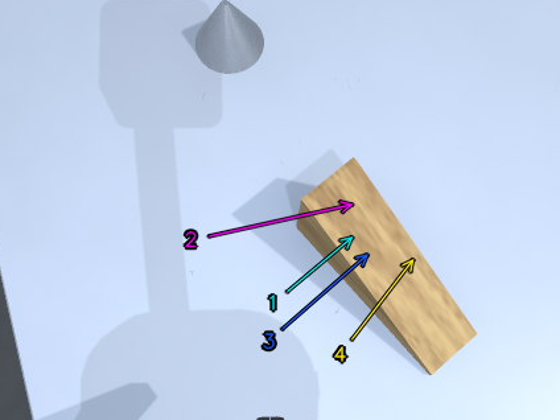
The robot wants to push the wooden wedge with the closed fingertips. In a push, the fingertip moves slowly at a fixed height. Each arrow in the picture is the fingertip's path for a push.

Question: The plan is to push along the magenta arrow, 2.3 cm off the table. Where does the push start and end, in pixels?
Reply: From (209, 236) to (351, 204)

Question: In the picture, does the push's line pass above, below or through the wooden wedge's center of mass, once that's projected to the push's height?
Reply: Above it

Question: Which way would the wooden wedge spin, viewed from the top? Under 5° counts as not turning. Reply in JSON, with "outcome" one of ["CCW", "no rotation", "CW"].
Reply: {"outcome": "CW"}
